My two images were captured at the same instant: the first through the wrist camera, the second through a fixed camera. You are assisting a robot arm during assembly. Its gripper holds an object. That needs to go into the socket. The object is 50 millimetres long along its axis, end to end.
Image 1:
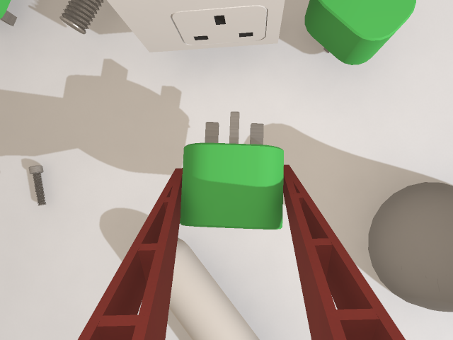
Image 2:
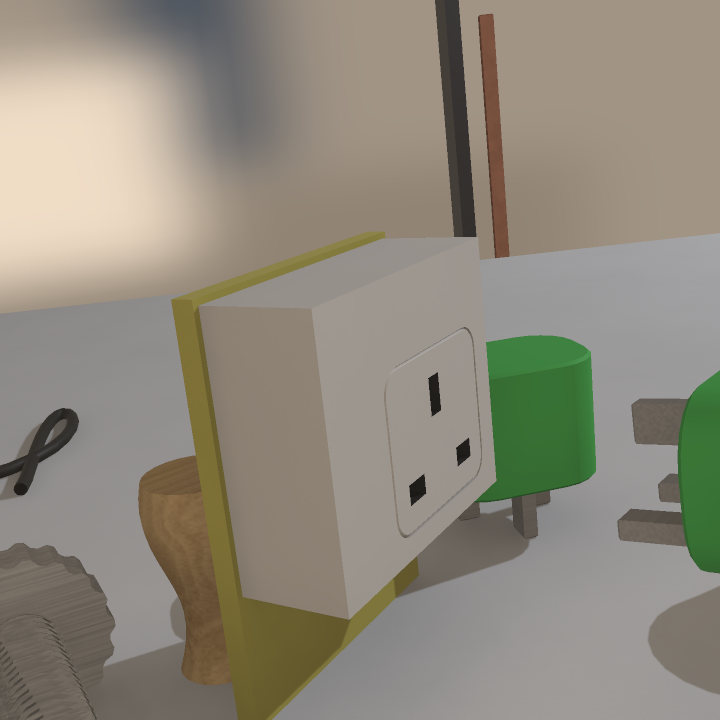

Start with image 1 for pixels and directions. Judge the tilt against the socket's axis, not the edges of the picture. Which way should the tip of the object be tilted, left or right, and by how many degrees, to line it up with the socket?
Left, 4 degrees

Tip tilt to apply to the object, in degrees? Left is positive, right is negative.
+4°

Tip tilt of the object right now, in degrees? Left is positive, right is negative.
-4°

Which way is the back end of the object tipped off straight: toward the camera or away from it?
The back end is tipped toward the camera.

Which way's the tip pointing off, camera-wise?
Away from the camera.

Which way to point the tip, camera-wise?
Toward the camera.

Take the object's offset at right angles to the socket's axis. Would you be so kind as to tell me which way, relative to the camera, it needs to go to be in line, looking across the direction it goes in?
Toward the camera

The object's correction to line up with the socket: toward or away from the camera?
Toward

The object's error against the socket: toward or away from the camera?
Away

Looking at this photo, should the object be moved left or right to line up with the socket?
It should be moved left.

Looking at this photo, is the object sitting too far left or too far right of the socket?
It's sitting too far right.

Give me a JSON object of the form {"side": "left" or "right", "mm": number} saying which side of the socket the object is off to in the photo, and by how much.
{"side": "right", "mm": 4.5}
